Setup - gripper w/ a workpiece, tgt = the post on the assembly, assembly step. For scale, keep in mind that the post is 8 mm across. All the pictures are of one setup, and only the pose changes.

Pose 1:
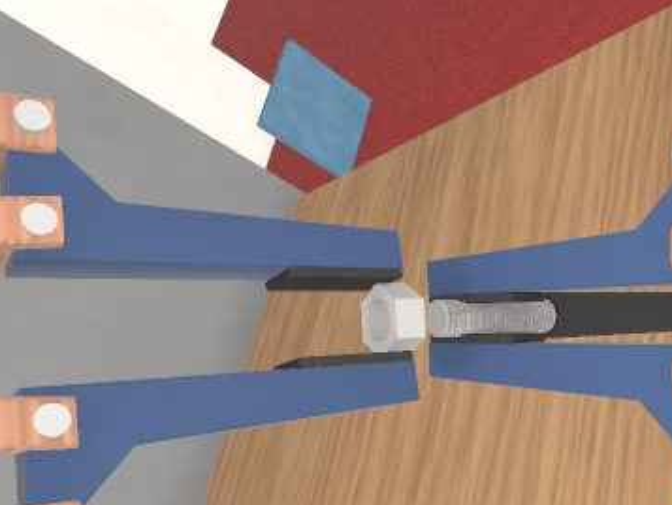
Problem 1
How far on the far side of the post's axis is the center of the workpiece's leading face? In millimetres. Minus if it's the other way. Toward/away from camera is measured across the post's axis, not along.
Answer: 0.0
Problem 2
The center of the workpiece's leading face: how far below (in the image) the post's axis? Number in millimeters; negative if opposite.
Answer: 0.0
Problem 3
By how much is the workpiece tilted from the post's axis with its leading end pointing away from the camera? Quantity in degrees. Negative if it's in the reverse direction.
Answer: 0
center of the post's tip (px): (436, 318)
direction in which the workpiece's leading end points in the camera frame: [0.80, -0.03, 0.60]
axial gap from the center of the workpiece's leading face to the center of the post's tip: 7.0 mm

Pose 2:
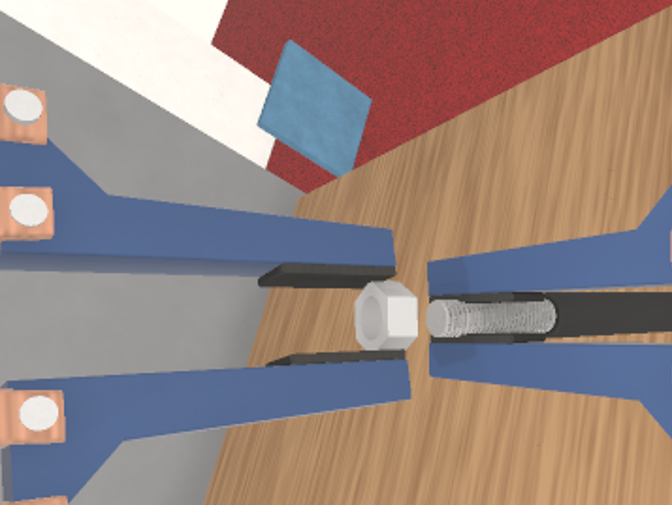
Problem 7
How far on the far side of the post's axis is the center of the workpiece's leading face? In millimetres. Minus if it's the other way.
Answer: 0.0
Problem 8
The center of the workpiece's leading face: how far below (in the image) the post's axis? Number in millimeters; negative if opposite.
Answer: -0.2
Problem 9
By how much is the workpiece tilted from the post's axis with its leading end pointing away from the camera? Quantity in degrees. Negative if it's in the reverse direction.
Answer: -1
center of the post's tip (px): (436, 318)
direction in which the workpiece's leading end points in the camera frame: [0.81, 0.00, 0.58]
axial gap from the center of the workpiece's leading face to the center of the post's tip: 8.6 mm

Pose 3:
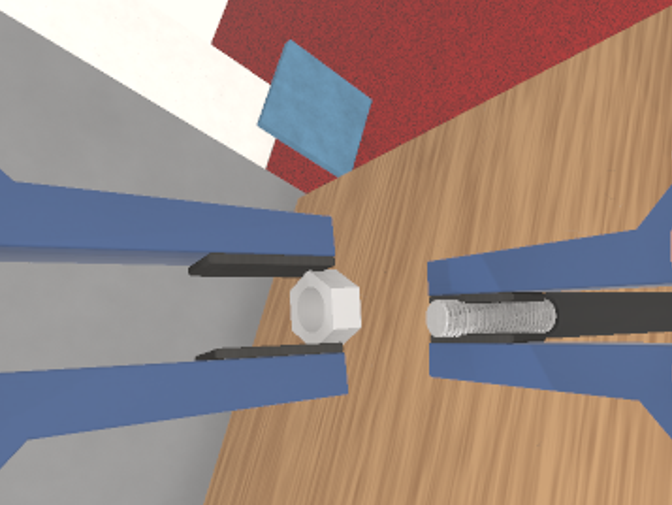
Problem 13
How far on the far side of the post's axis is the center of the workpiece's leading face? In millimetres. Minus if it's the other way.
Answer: 3.4
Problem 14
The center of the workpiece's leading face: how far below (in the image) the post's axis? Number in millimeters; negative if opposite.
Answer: -2.5
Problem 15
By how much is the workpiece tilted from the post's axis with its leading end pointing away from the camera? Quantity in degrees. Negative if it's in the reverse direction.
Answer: 10
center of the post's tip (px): (436, 318)
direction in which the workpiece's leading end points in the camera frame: [0.68, -0.06, 0.73]
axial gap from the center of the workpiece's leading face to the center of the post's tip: 20.4 mm

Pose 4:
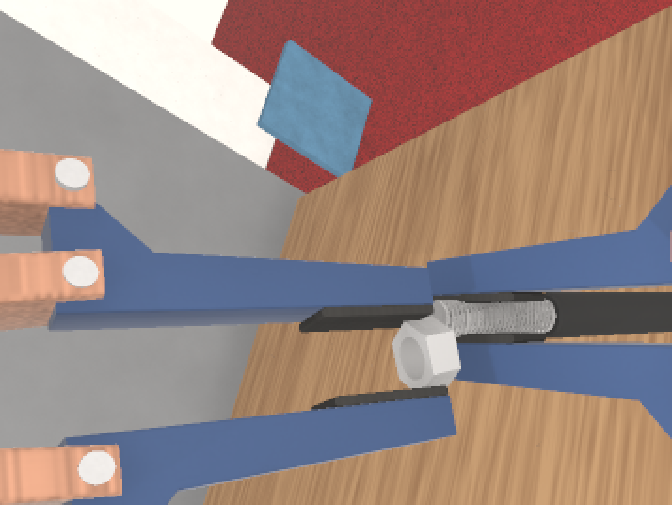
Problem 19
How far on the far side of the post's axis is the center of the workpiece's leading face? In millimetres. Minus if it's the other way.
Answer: -3.5
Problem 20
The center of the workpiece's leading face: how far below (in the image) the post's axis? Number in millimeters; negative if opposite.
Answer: 6.8
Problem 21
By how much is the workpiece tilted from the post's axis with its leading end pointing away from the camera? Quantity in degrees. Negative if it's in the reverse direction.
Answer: -2
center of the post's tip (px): (436, 318)
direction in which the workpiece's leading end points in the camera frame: [0.80, -0.17, 0.57]
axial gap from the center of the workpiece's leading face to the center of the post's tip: 1.9 mm

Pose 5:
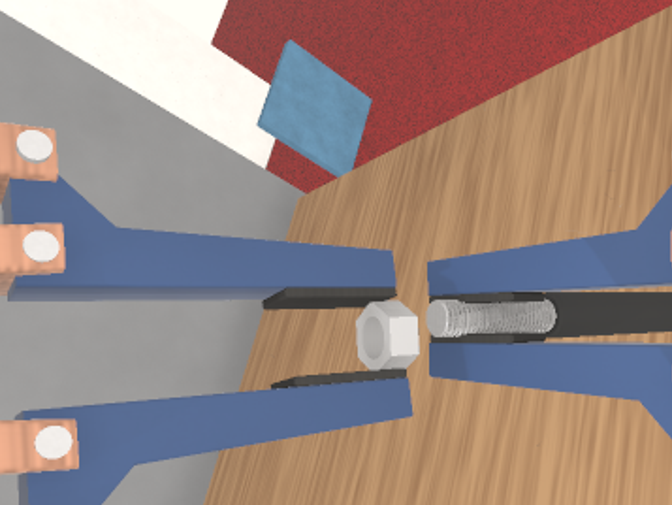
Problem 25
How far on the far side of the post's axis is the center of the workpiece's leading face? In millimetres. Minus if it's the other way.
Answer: 3.2
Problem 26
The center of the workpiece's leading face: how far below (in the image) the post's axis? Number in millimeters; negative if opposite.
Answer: 3.4
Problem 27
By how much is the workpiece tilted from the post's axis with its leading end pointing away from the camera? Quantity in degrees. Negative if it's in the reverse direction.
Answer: 0
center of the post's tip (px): (436, 318)
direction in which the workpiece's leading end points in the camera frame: [0.80, -0.03, 0.60]
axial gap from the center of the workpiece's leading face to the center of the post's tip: 6.5 mm

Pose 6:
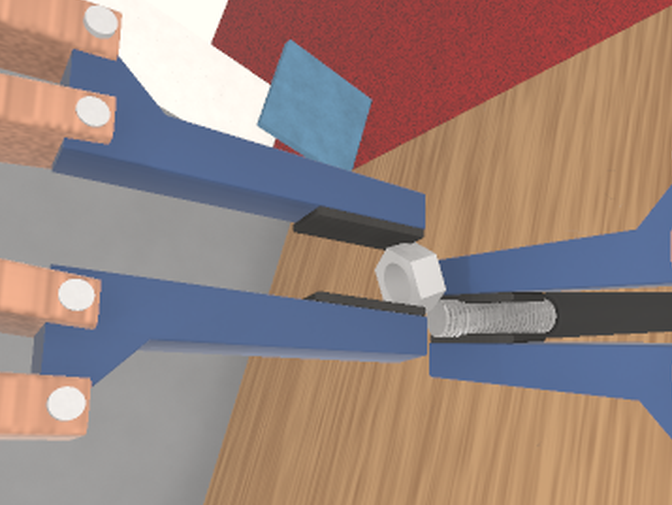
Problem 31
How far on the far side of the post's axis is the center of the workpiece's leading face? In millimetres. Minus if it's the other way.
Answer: 1.6
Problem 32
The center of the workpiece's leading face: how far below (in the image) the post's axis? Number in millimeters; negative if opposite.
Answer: -8.9
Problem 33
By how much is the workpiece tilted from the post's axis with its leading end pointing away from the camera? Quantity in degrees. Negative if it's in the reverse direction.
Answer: 3
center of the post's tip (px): (436, 318)
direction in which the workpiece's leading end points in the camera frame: [0.74, -0.30, 0.60]
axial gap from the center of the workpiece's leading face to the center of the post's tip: 2.1 mm

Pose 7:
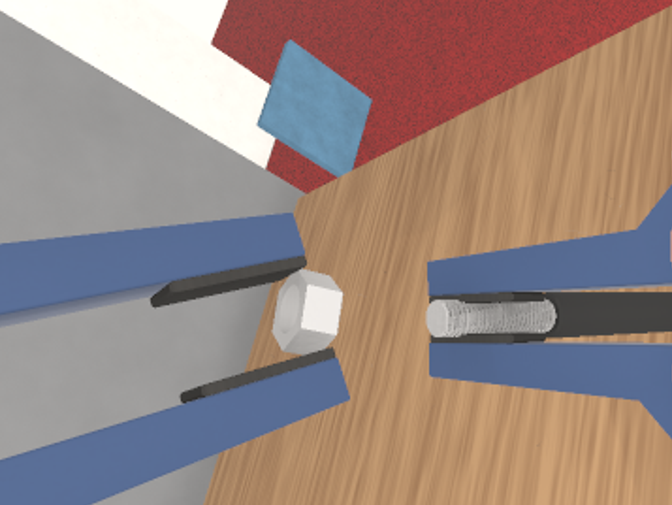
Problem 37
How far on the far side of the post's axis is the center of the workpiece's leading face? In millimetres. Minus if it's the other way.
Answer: -4.5
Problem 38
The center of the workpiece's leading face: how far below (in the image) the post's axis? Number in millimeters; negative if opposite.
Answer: -1.0
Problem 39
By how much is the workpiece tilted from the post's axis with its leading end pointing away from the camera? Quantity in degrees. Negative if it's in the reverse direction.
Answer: -3
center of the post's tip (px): (436, 318)
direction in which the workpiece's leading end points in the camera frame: [0.81, 0.18, 0.55]
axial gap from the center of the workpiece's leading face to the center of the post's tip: 27.6 mm
